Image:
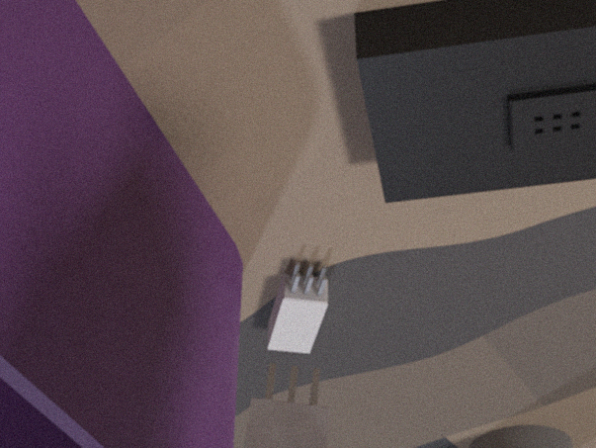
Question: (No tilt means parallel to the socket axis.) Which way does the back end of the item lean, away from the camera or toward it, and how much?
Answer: Toward the camera, 9 degrees.

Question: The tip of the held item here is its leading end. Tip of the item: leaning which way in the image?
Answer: Right

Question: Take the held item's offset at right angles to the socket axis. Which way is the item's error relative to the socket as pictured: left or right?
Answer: Left

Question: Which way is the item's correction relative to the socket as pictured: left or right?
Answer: Right

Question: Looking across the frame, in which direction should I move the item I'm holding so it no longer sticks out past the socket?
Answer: To the right.

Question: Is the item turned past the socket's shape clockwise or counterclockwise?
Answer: clockwise

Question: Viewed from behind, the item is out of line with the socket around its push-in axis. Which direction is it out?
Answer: Clockwise
